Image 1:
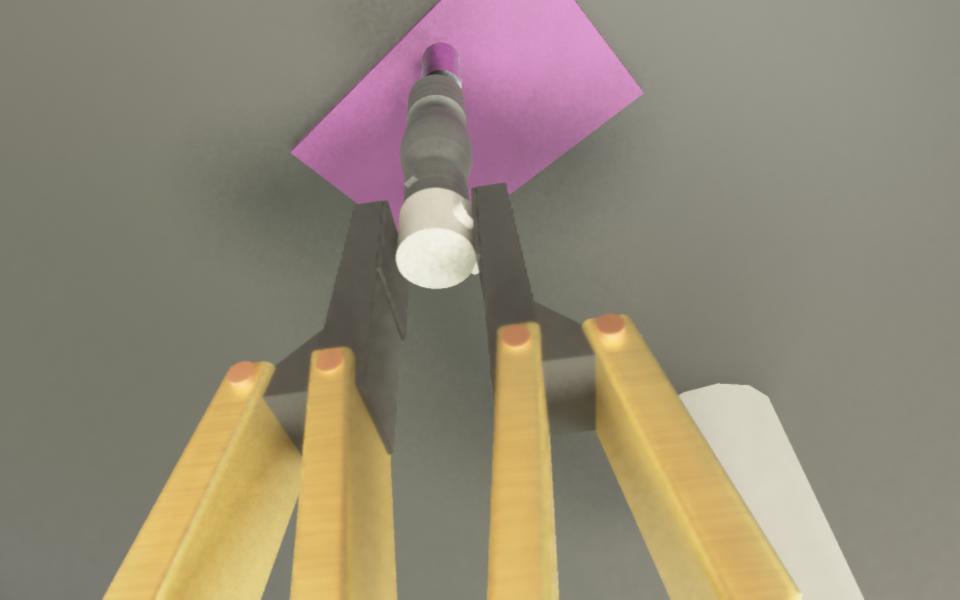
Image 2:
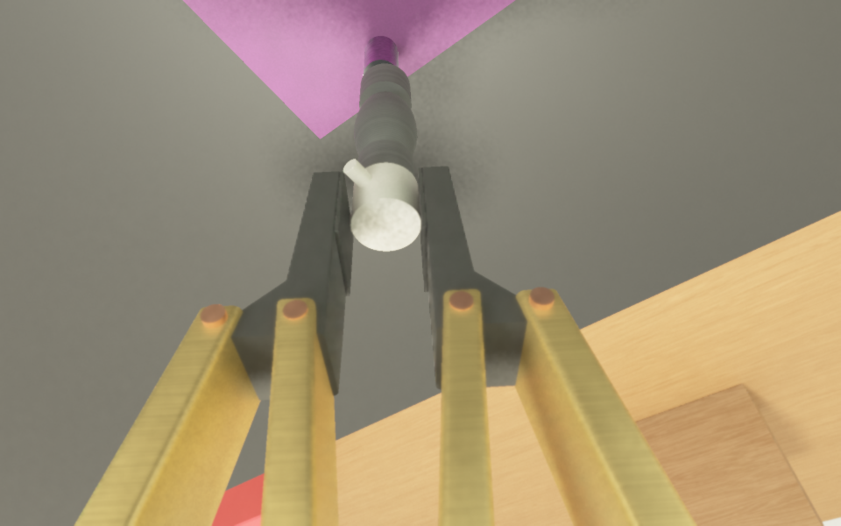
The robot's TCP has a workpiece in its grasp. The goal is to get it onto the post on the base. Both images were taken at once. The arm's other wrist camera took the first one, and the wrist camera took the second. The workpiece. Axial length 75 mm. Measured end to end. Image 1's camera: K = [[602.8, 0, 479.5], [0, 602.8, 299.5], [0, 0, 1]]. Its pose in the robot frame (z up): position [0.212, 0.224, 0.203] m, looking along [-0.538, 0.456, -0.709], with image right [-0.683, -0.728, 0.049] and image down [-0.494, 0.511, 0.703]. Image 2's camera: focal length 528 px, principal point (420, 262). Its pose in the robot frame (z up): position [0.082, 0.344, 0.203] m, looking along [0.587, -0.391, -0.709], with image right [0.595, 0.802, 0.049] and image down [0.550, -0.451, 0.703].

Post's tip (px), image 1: (441, 89)
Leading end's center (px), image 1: (436, 101)
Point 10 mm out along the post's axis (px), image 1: (441, 104)
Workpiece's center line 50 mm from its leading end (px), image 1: (436, 194)
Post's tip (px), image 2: (381, 77)
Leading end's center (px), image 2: (385, 87)
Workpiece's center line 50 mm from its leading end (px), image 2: (385, 168)
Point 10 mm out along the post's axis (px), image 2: (381, 90)
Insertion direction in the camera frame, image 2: [-0.05, -0.70, 0.71]
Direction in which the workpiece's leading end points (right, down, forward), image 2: [-0.05, -0.70, 0.71]
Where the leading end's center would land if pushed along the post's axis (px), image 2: (385, 77)
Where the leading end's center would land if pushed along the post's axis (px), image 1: (436, 90)
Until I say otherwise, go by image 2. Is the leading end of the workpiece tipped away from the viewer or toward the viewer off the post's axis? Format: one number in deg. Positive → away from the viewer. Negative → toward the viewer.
0
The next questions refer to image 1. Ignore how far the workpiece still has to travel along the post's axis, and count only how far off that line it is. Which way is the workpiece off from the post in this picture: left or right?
left
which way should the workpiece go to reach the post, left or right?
right
